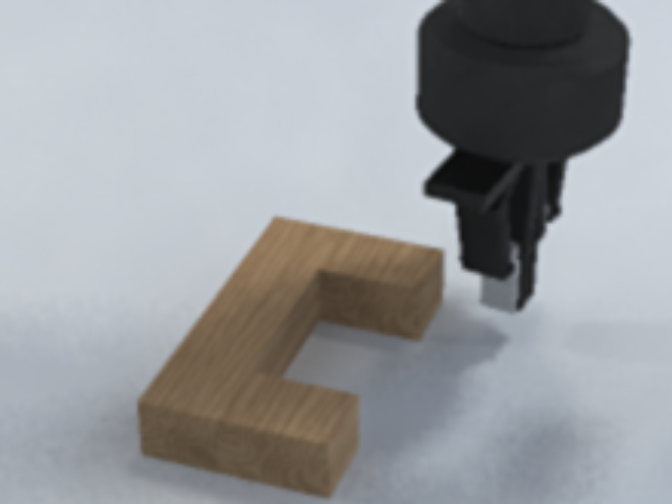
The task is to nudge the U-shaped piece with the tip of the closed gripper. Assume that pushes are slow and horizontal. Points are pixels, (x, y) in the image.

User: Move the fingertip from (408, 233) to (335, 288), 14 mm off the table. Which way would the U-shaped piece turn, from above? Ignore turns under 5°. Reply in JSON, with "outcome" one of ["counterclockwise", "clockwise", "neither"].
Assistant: {"outcome": "neither"}
